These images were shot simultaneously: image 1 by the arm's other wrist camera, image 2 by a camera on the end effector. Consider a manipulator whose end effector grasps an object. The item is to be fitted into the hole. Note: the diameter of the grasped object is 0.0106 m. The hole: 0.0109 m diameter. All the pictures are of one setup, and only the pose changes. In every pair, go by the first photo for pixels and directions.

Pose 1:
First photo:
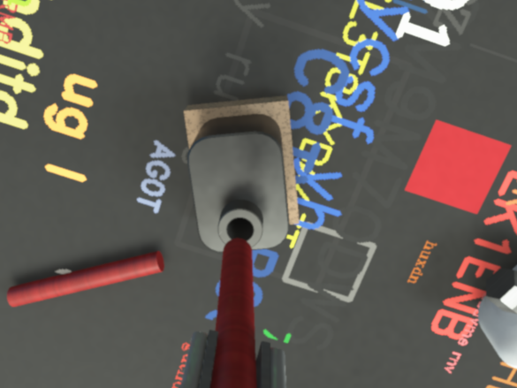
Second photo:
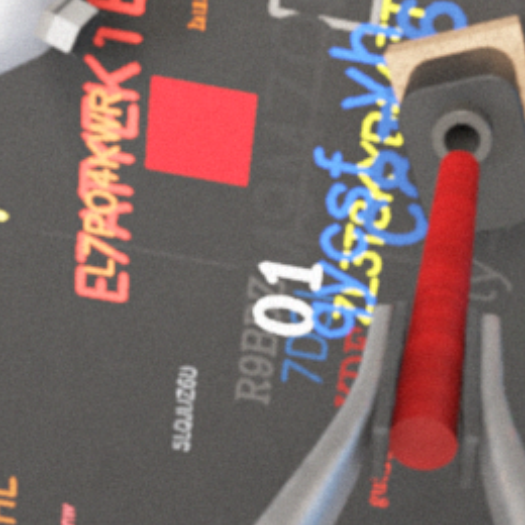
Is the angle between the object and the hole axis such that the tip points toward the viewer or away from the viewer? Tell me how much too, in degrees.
Away, 3.5 degrees
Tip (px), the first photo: [237, 252]

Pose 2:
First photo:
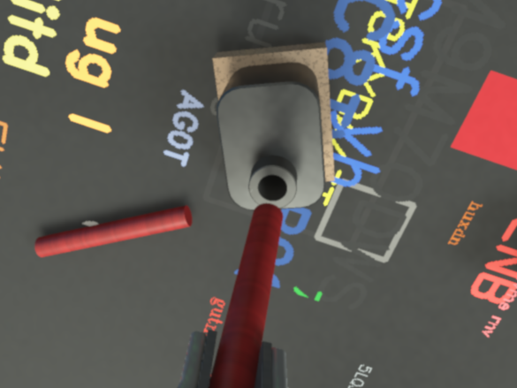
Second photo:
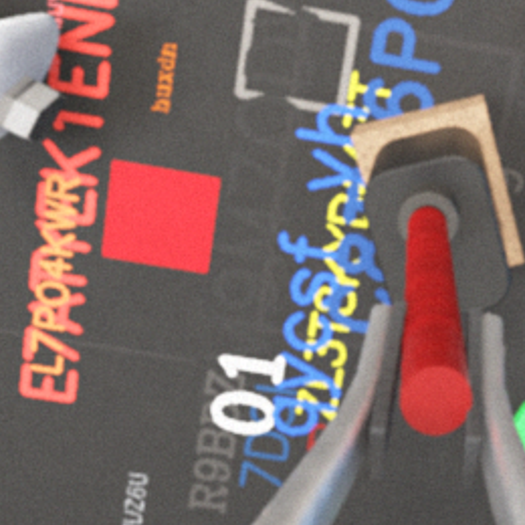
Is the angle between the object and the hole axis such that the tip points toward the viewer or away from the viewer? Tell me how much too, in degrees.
Toward, 6.9 degrees
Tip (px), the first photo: [268, 215]
